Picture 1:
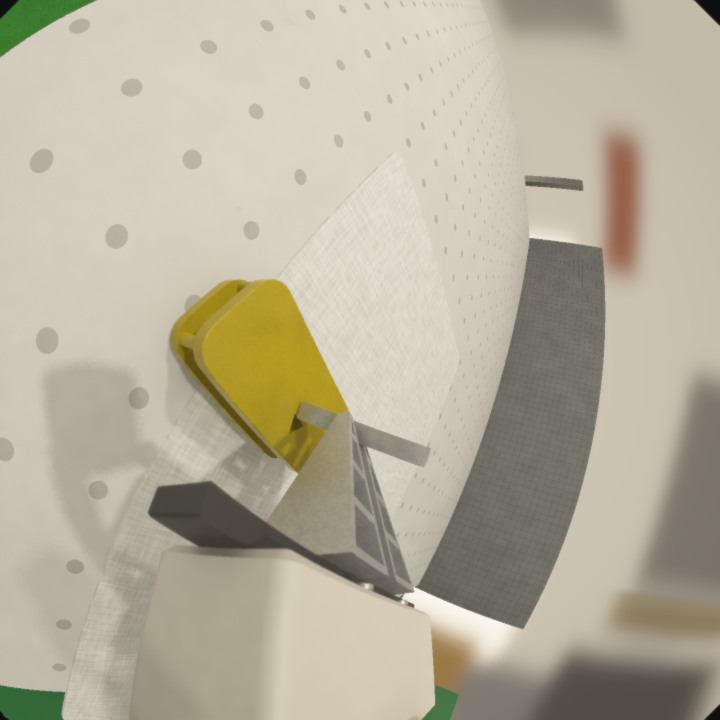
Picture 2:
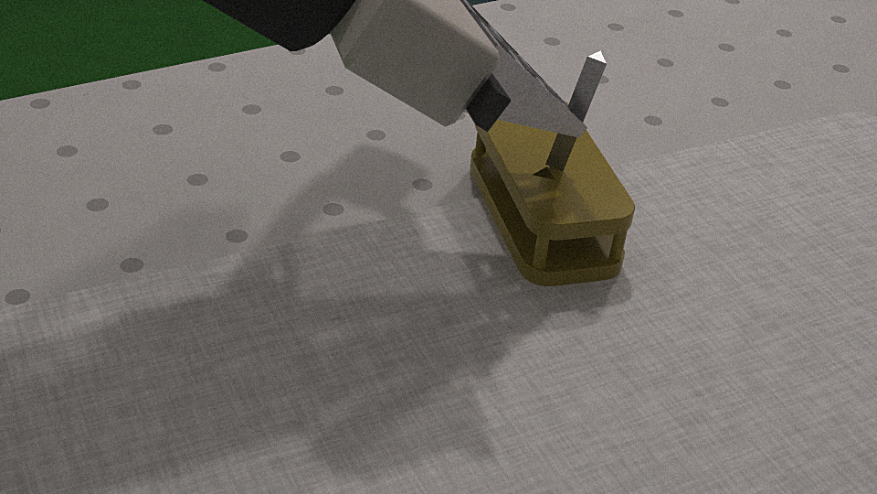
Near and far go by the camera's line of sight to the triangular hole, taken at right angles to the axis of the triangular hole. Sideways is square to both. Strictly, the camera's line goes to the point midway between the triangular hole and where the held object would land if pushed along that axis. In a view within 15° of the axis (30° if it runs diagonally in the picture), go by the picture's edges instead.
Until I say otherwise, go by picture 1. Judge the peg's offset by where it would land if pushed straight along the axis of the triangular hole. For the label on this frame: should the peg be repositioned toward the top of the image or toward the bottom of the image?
Bottom
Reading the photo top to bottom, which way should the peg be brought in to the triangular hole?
Toward the bottom
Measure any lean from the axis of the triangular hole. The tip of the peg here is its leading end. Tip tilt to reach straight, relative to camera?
12° away from the camera.
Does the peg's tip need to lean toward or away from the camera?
It needs to lean away from the camera.
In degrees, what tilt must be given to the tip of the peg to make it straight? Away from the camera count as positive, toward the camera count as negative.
+12°
